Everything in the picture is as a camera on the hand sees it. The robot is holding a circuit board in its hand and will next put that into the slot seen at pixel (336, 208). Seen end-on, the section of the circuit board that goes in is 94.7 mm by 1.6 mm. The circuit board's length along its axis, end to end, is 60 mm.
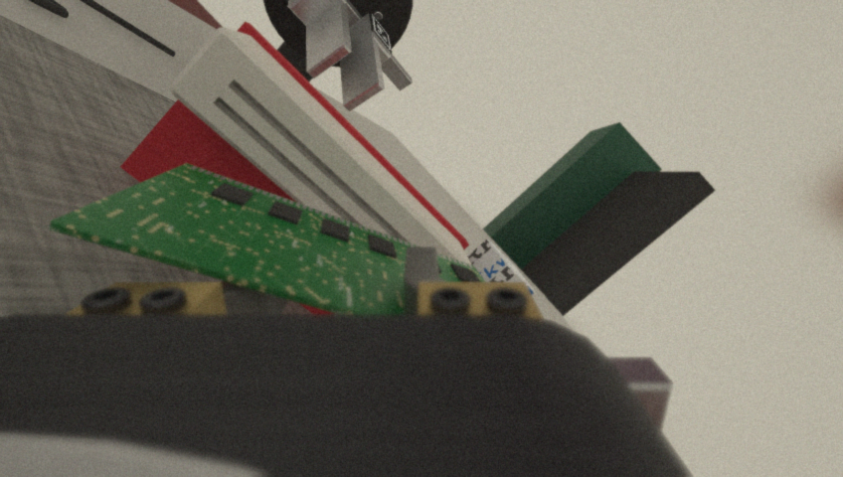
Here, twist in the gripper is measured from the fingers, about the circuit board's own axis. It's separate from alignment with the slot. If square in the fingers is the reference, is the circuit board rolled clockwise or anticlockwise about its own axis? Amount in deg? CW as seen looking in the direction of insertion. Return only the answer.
24 degrees clockwise
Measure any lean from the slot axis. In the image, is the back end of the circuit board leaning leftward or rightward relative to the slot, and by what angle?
Rightward, 2°
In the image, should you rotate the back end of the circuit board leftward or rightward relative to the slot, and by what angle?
Leftward, 2°
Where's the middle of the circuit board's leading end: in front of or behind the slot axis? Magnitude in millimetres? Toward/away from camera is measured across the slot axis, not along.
1.2 mm behind
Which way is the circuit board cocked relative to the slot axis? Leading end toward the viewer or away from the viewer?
Away
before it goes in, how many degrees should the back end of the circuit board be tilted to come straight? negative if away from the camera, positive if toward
-3°
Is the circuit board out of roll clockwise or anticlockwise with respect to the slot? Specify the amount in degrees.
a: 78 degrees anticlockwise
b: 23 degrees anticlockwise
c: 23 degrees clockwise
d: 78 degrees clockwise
b
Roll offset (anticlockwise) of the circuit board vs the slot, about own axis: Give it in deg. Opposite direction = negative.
23
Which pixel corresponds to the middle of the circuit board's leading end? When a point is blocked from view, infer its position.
(343, 221)
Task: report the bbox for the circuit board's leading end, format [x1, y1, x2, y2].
[194, 166, 467, 267]
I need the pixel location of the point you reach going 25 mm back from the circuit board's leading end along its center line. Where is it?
(342, 247)
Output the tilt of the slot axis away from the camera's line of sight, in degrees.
17
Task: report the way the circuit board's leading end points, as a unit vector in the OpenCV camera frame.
[-0.17, -0.32, 0.93]
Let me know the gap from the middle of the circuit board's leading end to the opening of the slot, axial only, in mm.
8.8
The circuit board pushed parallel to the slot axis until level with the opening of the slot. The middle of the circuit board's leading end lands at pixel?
(344, 213)
